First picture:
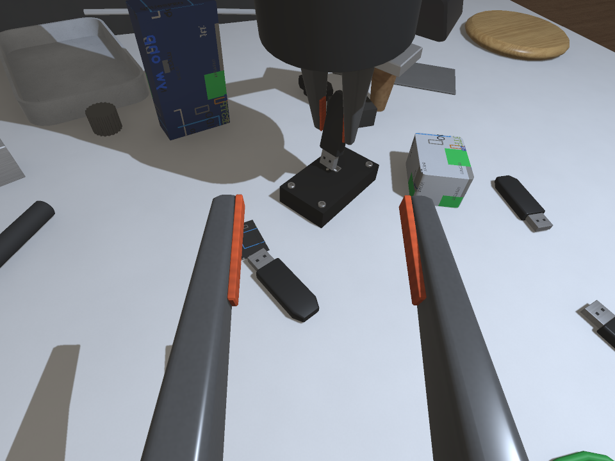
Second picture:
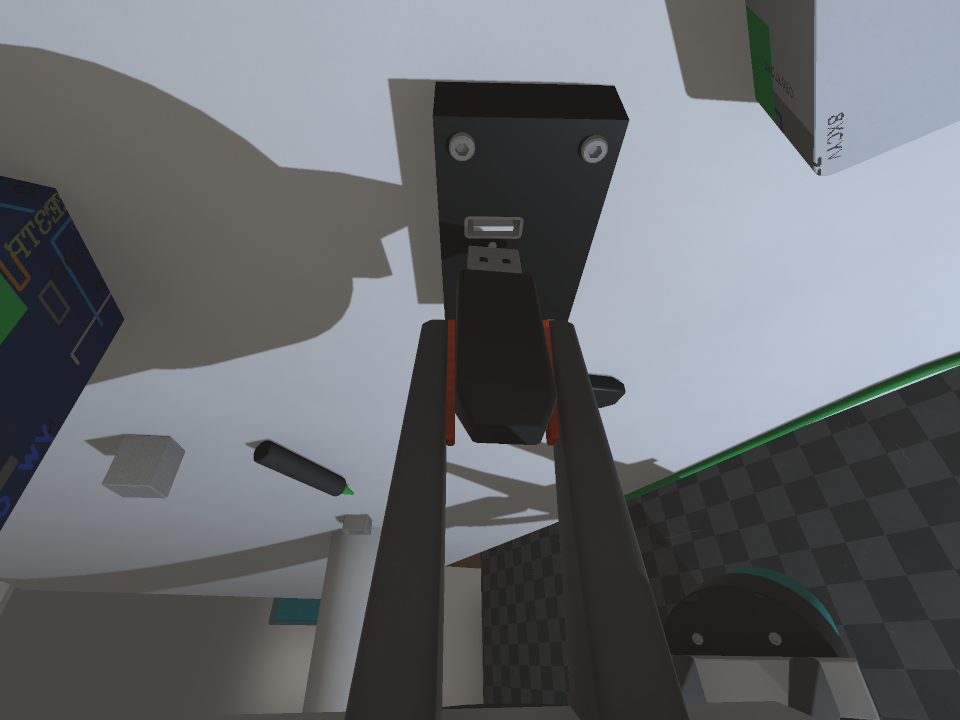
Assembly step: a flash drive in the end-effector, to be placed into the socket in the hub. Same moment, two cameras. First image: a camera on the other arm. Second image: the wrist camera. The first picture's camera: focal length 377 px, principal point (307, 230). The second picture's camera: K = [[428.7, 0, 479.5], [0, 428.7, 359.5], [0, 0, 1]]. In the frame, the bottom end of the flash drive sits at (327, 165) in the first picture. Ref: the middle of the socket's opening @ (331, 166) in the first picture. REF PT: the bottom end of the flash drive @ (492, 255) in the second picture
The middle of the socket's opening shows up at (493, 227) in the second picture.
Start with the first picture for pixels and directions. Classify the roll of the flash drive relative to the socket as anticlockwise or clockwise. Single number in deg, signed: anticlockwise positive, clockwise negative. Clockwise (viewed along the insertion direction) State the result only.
-5
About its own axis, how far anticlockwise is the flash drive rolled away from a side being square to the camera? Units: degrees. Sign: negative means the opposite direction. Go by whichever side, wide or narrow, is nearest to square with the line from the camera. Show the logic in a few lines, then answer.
Across its tip, its midline runs from (321, 161) to (333, 169)
Square to the camera, that would run from (319, 163) to (335, 167)
So it's rolled about 35° clockwise
Answer: -35
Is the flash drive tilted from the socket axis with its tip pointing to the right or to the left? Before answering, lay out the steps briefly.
Tip at (327, 165)
30 mm back along its center line: (336, 126)
If it were straight, that would be at (332, 129)
The difference has a component of 4.3 px to the right
At about 1.54 px/mm, that's 4.3 / 1.54 = 2.8 mm
Its rear end leans asin(2.8 / 30) = 5° that way, so its tip points to the left
Answer: left
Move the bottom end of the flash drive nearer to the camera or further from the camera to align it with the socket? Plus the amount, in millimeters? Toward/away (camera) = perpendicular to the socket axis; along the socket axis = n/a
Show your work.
The first picture: tip at (327, 165), socket at (331, 166)
The second picture: tip at (492, 255), socket at (493, 227)
Let g be the gap along the axis, d the offset away from the first picture's camera, and s the offset to the right in the first picture
s ≈ -3.0 mm
In the first picture it looks 0.0 mm out along the axis: 0.78 g + 0.63 d = 0.0
In the second picture it looks 6.3 mm out along the axis: 0.62 g - 0.7 d - 0.35 s = 6.3
Solving: g = 3.5 mm, d = -4.4 mm
Answer: 4.4 mm further
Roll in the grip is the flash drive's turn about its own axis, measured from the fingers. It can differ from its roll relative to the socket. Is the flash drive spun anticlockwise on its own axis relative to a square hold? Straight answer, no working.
no
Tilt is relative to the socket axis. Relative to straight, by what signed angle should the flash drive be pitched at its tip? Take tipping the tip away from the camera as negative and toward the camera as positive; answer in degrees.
-8°
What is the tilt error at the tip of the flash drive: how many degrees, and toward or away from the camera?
8° toward the camera
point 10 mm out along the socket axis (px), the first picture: (333, 154)
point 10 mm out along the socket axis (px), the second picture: (495, 256)
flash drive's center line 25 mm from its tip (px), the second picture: (498, 322)
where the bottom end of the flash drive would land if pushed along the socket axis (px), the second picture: (491, 245)
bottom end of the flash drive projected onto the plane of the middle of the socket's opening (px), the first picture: (327, 169)
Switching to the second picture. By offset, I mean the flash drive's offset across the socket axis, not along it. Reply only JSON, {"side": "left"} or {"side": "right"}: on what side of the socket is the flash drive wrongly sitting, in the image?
{"side": "left"}
